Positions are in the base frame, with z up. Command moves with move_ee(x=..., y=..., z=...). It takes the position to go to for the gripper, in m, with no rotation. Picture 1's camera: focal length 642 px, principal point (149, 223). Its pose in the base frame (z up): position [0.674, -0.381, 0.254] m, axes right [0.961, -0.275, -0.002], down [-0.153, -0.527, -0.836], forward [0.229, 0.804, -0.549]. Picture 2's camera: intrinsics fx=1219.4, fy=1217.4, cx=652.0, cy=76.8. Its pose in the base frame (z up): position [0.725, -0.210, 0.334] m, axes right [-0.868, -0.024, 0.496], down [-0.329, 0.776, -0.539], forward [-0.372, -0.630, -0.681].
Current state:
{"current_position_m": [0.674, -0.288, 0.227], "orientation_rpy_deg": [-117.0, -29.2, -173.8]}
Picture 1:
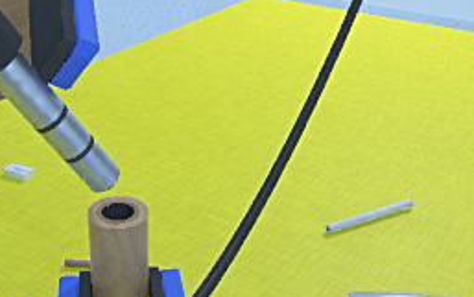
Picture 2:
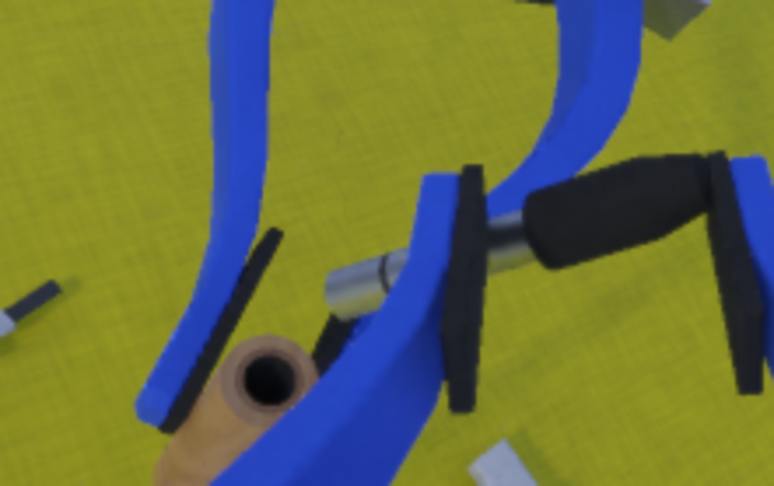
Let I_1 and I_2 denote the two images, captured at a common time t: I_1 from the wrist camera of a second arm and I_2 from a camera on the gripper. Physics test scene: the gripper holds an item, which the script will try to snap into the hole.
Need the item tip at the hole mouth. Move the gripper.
move_ee(x=0.677, y=-0.281, z=0.216)
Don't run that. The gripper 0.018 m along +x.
move_ee(x=0.692, y=-0.288, z=0.227)
